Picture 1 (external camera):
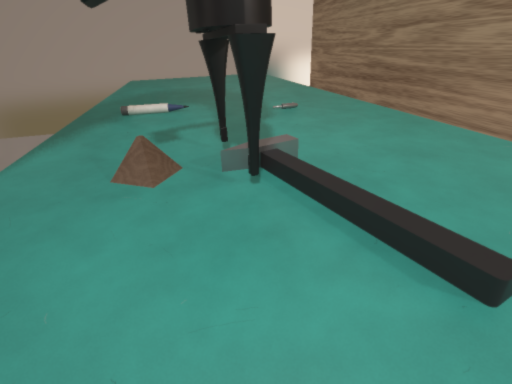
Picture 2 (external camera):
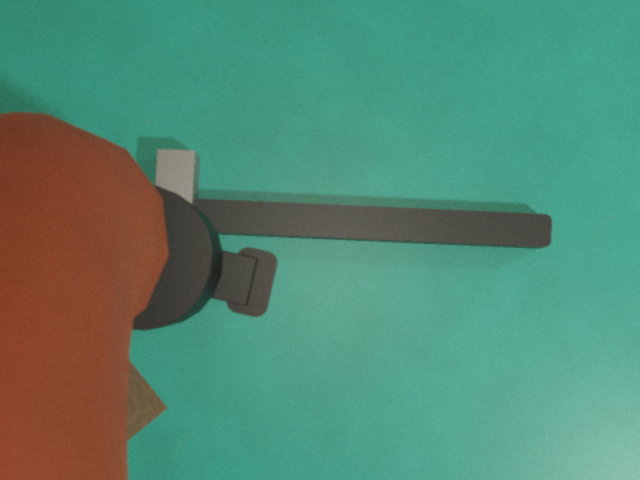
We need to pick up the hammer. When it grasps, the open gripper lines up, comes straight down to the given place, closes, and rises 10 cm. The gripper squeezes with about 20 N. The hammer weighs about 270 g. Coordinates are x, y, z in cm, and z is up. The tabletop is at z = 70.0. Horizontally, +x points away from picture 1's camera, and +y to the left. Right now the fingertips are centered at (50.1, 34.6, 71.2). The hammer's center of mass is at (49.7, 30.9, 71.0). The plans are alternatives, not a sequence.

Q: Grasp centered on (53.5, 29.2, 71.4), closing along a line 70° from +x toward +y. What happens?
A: It slips out as the fingers close.

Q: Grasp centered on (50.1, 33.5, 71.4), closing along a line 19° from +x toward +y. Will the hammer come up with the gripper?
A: Yes

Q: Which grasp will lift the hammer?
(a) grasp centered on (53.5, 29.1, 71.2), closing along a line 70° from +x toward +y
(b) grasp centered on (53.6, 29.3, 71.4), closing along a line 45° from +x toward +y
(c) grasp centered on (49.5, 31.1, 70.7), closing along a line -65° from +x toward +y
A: (c)

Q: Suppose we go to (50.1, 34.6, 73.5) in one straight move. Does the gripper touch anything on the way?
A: No.

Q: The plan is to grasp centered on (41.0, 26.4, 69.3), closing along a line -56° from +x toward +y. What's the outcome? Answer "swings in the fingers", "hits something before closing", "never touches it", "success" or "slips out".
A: hits something before closing

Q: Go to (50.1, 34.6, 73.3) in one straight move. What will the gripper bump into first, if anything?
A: Nothing

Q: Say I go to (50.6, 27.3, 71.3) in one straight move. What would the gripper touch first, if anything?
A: The hammer

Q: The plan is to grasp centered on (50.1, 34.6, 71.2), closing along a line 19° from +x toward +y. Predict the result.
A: It's held firmly, and lifts cleanly.

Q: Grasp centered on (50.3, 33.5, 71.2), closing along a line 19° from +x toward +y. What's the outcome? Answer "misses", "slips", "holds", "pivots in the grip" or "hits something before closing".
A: holds

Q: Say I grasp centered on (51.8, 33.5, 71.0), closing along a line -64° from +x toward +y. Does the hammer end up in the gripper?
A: No

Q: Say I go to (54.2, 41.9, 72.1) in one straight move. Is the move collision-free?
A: Yes.

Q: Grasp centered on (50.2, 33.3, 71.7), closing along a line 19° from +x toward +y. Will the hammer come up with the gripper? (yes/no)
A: yes

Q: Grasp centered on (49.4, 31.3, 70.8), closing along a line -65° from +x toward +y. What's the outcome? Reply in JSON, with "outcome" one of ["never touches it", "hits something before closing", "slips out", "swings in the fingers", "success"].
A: {"outcome": "success"}
